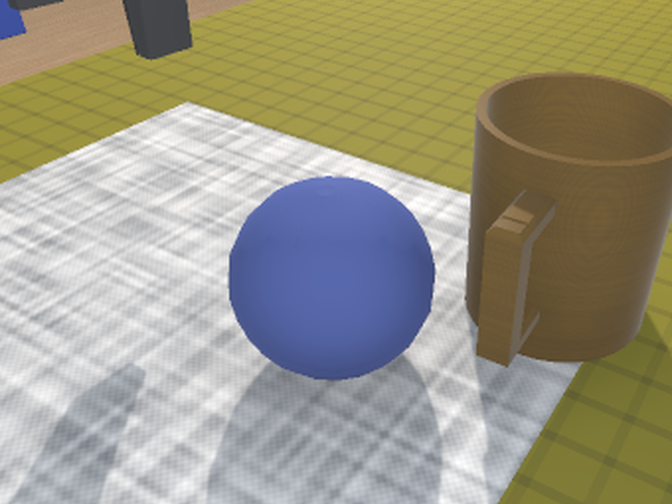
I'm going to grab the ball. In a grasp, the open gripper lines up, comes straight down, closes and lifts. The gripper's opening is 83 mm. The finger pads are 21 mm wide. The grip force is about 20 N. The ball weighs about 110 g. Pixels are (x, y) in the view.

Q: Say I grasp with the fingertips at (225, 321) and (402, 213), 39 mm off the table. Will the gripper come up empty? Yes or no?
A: No
